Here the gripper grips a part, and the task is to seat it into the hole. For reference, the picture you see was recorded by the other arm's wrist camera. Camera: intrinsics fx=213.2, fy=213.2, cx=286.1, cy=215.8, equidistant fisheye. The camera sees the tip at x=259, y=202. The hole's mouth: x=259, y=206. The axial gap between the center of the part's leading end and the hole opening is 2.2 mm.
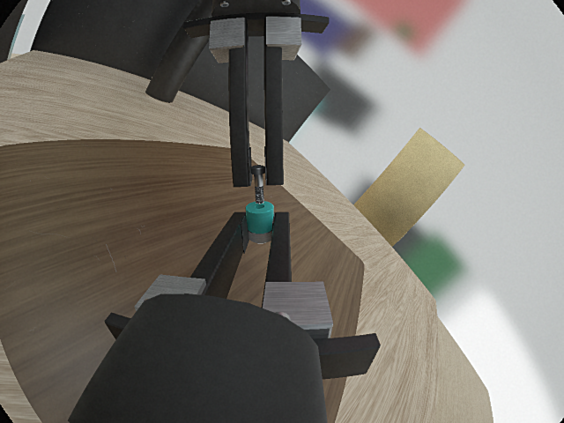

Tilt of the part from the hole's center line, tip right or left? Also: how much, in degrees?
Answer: 0°
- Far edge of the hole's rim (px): x=259, y=204
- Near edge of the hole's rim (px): x=259, y=208
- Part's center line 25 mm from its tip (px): x=258, y=167
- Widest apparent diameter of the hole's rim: 10 px
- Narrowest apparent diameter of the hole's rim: 4 px
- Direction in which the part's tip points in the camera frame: [0.00, 0.88, 0.48]
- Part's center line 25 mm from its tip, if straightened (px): x=258, y=167
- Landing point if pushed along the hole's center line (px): x=260, y=205
